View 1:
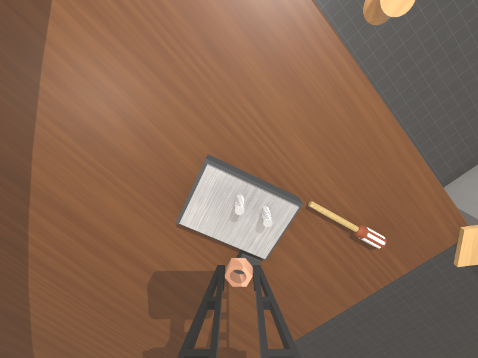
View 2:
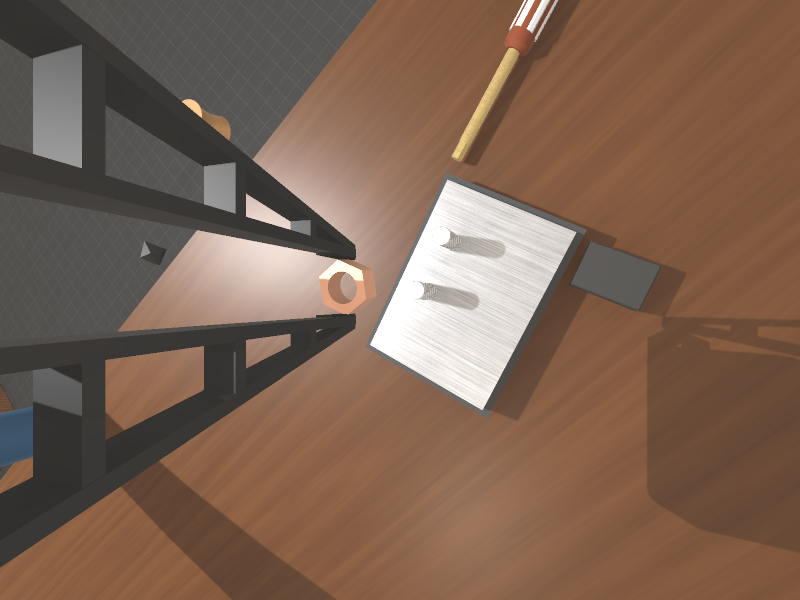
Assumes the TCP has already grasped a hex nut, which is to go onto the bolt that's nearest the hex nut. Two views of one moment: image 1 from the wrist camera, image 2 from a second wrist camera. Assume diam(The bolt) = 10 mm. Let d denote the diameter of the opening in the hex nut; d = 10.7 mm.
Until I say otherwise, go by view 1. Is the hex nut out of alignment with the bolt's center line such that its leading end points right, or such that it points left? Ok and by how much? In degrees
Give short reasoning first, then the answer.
Leading end at [239, 267]
10 mm back along its center line: [237, 278]
If it were straight, that would be at [239, 278]
The difference has a component of 1.9 px left
At about 1.58 px/mm, that's 1.9 / 1.58 = 1.2 mm
Its tail end leans asin(1.2 / 10) = 7° that way, so its leading end points right
Final answer: Right, 7 degrees
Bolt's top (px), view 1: [239, 210]
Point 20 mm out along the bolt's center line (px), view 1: [239, 221]
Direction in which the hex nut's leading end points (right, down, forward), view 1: [0.12, -0.33, 0.94]
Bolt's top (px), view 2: [415, 290]
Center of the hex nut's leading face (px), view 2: [354, 285]
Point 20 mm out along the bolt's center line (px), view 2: [403, 289]
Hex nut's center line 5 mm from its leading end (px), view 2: [347, 286]
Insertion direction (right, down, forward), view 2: [0.33, 0.00, 0.94]
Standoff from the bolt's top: 77.0 mm
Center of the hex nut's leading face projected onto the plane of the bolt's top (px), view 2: [418, 290]
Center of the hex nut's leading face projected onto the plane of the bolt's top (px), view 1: [239, 212]
